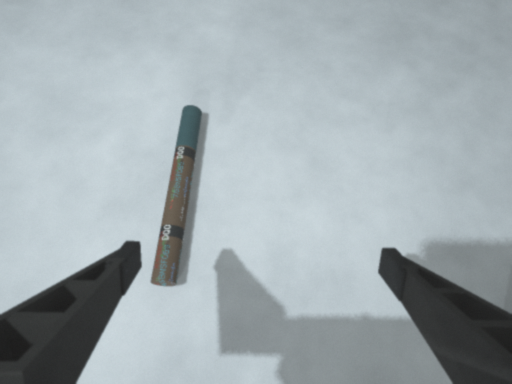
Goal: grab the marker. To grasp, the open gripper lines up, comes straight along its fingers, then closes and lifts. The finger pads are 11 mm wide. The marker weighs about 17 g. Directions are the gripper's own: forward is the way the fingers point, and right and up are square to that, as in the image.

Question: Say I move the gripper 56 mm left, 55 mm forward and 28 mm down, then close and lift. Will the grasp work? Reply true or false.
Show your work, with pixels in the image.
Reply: Open fingertips: (80, 251) and (254, 256)
Their height above the table: 11 mm
Way in: clear.
The fingers overlap it by 12 mm from their tips.
Width at the pads: 15 mm
Once gripped, the pads press on it head-on.
Weight: about 17 g
Center of mass: (179, 185)
The pads can hold that.
Answer: true

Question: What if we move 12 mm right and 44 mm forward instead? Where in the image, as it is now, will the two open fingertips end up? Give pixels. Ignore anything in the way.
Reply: (184, 220) and (370, 225)

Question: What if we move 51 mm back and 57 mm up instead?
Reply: (71, 145) and (481, 160)

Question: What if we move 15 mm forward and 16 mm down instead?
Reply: (152, 268) and (363, 273)

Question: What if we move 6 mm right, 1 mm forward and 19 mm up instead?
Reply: (153, 215) and (397, 222)
